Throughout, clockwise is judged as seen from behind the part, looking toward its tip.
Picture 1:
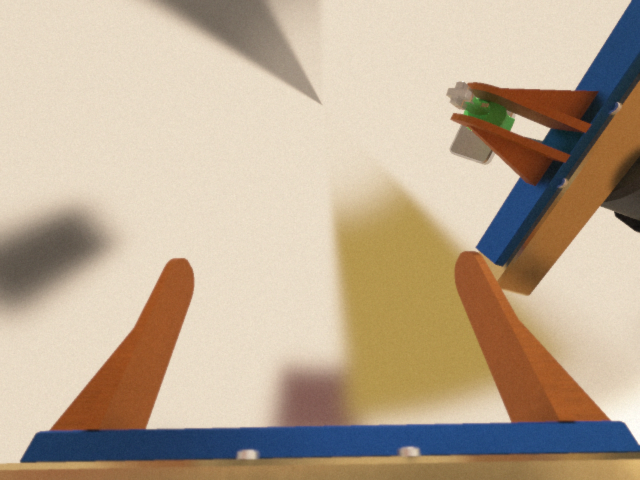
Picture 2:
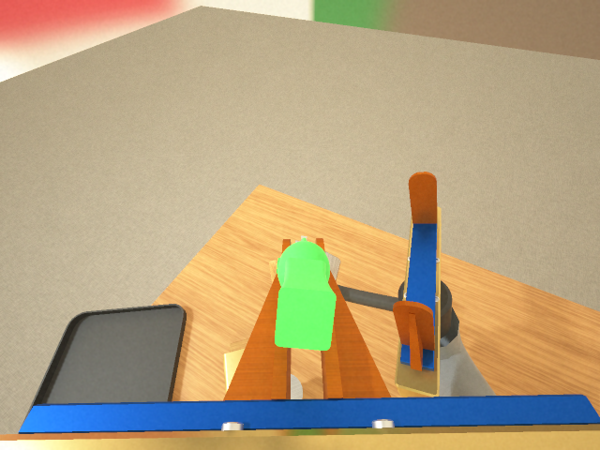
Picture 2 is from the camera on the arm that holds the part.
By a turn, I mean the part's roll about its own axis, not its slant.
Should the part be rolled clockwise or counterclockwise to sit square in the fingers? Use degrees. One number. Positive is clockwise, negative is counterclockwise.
-7
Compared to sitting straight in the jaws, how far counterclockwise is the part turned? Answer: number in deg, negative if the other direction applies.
-7
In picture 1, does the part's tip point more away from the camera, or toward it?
toward
